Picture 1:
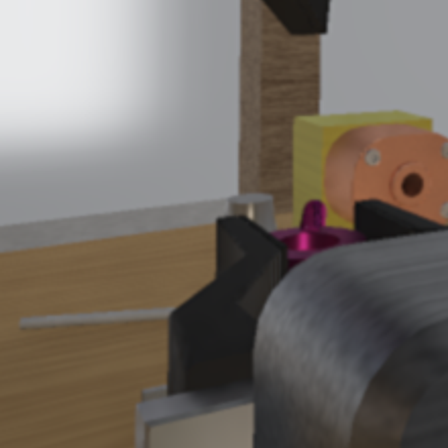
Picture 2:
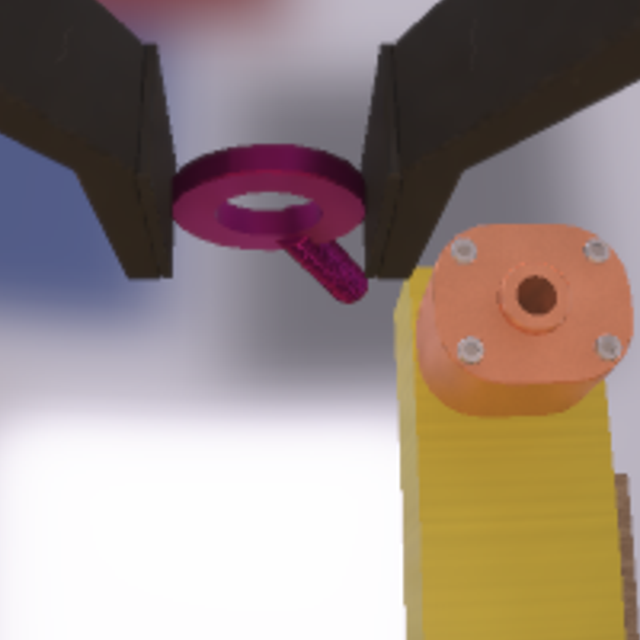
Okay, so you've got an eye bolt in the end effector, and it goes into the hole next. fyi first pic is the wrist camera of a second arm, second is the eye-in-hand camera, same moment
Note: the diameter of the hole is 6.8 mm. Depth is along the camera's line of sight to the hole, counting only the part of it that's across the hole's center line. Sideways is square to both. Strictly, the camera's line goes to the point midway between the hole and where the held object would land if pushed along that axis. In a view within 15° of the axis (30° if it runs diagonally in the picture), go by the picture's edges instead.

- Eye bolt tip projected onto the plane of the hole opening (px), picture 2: [346, 306]
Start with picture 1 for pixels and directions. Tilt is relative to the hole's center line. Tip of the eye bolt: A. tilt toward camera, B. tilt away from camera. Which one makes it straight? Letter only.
A
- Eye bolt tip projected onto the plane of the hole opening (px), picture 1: [302, 203]
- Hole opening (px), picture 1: [412, 185]
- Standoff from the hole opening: 0.9 cm
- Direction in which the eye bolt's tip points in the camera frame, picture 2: [0.37, 0.36, 0.86]
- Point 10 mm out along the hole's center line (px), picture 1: [429, 191]
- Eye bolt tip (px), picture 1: [314, 210]
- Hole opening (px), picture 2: [536, 295]
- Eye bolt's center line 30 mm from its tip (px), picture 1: [309, 245]
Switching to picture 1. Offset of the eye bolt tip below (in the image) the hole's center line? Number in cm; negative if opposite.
1.6
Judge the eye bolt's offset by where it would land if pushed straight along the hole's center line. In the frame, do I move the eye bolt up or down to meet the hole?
up
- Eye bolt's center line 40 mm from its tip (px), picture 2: [246, 178]
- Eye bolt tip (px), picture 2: [350, 285]
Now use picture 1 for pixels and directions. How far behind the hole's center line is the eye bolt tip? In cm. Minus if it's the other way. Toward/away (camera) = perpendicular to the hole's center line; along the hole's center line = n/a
-2.6
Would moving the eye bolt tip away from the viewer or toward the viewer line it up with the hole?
Away
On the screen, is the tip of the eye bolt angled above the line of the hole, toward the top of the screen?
Yes
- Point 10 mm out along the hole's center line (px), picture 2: [551, 272]
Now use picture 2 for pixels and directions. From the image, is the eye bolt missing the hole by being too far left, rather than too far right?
Yes
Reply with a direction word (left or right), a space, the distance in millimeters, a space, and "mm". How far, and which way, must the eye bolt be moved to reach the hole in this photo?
right 27 mm
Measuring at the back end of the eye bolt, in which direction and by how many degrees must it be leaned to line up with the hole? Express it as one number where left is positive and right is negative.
-19.0°
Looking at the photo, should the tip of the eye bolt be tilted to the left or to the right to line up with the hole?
To the left.
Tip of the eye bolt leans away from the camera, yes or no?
Yes
